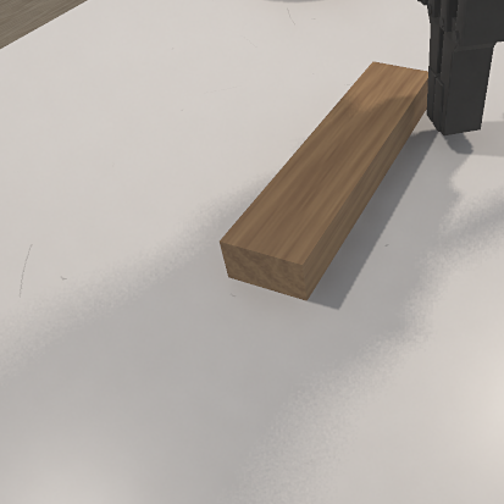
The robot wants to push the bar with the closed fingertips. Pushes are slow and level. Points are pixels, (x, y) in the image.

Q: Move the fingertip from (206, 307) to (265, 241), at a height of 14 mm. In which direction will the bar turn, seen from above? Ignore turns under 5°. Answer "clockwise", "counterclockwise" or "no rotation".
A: no rotation
